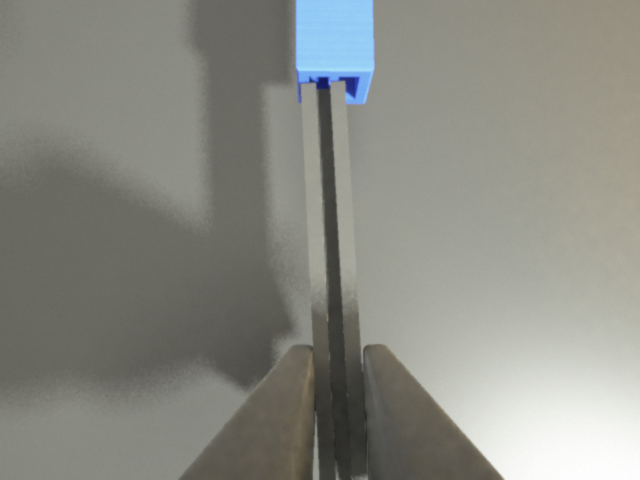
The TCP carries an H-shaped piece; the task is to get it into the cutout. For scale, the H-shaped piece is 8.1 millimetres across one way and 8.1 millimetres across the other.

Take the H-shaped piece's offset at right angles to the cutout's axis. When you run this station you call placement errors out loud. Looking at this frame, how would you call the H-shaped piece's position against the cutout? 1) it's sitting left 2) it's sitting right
1

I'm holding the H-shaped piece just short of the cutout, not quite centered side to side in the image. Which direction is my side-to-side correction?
Rightward.

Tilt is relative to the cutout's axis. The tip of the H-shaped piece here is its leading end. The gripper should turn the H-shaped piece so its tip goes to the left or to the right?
So the tip goes to the right.
